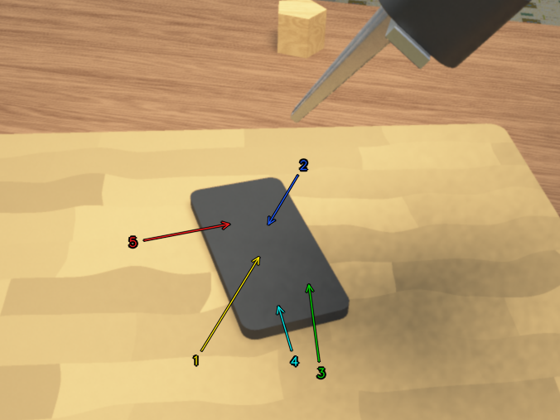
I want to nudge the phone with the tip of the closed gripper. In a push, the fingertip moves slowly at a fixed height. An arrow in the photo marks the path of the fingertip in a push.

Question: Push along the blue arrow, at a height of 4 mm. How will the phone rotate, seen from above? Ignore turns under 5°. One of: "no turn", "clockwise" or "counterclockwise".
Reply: counterclockwise
